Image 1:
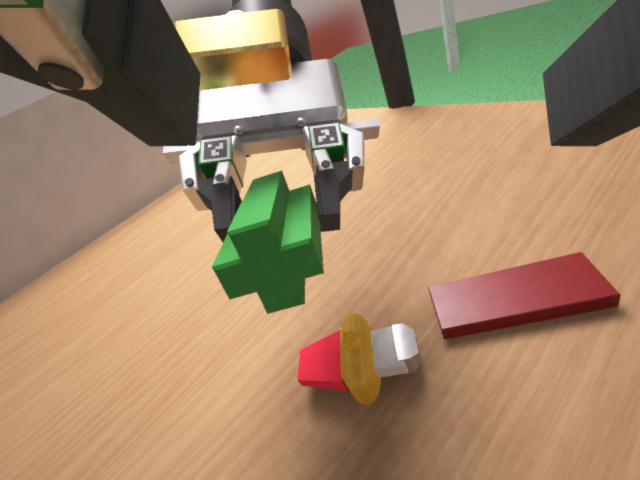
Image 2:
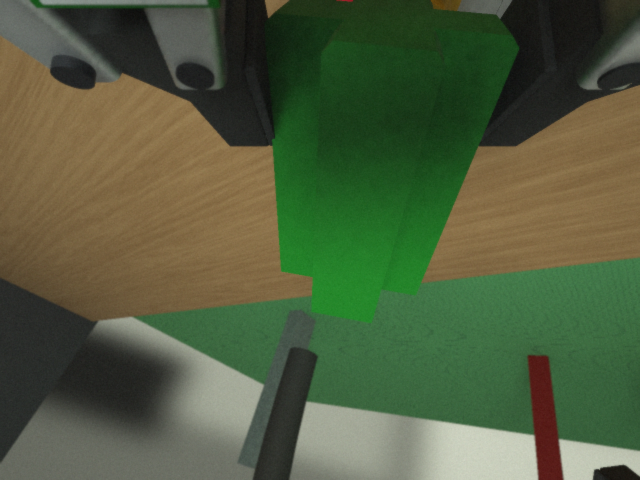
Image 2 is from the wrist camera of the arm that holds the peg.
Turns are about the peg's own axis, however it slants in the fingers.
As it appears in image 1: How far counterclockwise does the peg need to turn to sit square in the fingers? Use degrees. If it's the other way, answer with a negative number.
-10.9
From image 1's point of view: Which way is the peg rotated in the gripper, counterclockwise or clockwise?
Counterclockwise
